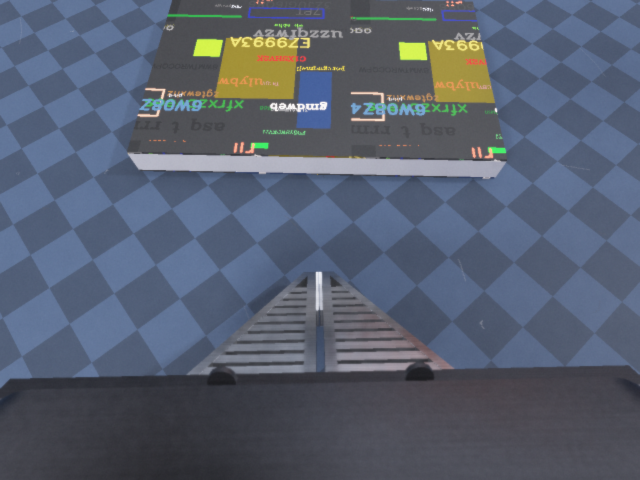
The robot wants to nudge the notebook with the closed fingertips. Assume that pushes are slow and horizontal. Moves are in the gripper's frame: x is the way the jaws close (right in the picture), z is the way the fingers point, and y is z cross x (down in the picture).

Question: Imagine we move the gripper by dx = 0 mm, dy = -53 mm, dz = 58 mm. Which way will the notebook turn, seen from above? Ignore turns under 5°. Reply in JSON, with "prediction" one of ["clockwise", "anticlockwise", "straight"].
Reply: {"prediction": "straight"}
